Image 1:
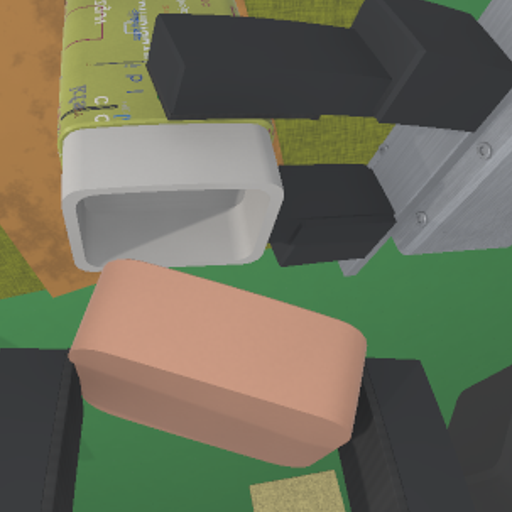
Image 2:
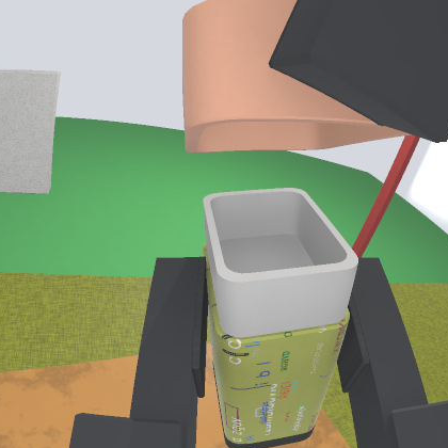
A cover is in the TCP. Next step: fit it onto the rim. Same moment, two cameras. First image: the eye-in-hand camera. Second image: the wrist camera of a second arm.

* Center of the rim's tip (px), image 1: (172, 230)
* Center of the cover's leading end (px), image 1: (226, 334)
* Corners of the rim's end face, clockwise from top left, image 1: (57, 191), (289, 183), (259, 263), (76, 273)
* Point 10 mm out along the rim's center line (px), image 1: (176, 271)
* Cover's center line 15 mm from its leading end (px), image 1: (206, 404)
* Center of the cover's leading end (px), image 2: (280, 140)
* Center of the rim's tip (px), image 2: (270, 223)
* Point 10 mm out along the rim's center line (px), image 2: (272, 187)
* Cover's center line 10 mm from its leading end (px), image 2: (277, 92)
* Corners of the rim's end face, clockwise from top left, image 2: (201, 194), (301, 187), (365, 267), (219, 284)
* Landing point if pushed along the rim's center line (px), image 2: (275, 241)
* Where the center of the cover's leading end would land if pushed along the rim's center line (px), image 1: (212, 231)
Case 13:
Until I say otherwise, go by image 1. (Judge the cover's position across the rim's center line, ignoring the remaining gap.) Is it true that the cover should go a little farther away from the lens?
No
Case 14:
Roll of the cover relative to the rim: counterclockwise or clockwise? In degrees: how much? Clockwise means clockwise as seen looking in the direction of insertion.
0°
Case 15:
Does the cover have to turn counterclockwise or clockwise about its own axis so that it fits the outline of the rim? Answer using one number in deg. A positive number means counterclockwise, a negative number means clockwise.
0
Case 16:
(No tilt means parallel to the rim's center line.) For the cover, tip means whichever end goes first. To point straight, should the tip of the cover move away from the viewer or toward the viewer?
toward
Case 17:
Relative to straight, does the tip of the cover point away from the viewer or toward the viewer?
away
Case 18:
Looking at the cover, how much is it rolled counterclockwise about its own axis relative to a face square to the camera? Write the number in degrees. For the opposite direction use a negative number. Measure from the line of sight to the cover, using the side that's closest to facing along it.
-1
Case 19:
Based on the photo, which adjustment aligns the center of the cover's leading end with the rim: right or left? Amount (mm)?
Left, 9 mm
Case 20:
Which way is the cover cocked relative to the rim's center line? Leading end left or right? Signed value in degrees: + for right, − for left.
21
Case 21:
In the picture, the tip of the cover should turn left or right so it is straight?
left
